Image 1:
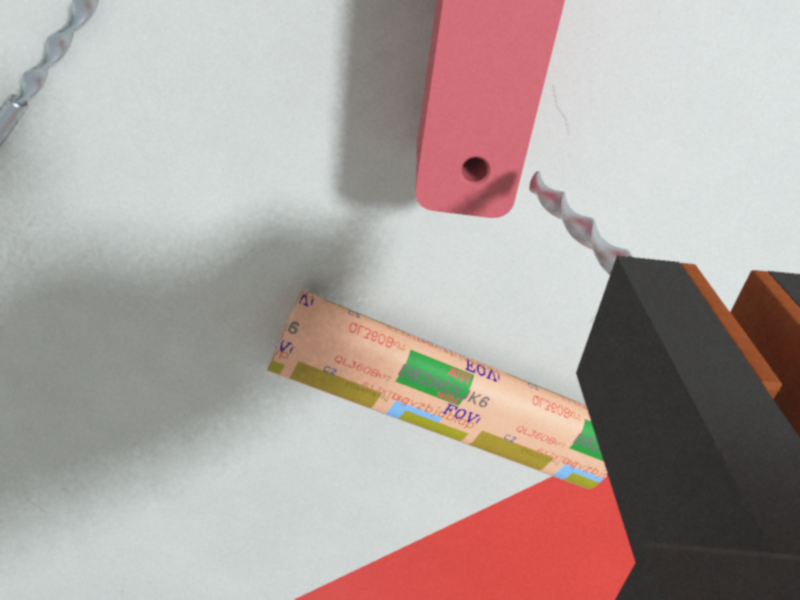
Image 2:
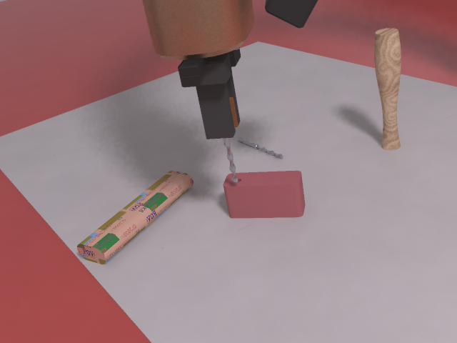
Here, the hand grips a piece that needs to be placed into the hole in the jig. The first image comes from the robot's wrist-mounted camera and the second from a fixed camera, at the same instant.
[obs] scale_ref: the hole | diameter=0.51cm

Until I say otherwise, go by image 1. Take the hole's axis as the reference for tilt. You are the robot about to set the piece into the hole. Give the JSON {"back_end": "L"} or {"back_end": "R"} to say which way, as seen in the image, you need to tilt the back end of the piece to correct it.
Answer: {"back_end": "L"}

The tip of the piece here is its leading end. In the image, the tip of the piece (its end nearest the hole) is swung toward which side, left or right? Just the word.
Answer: left

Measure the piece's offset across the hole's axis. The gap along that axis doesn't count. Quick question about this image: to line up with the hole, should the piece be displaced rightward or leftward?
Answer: It should be displaced leftward.
